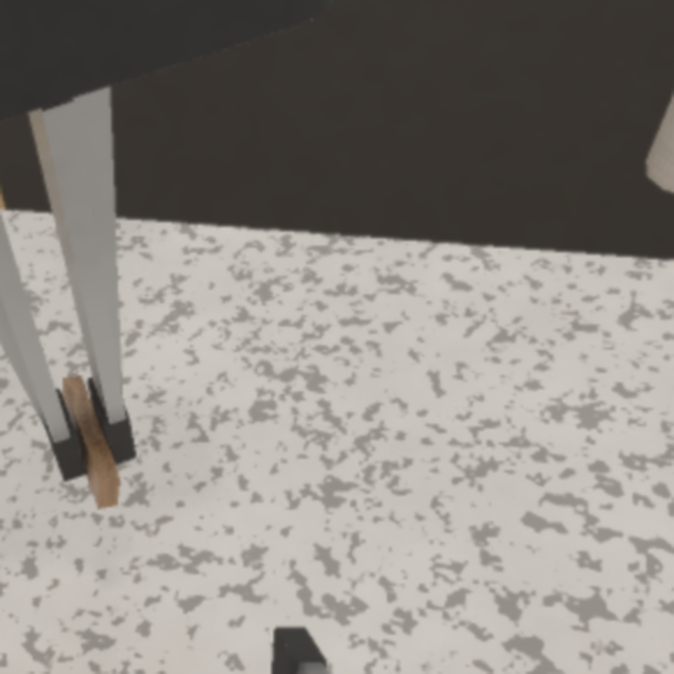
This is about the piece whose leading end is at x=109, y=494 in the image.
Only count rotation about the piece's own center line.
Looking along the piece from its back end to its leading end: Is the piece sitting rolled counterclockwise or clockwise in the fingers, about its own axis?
counterclockwise
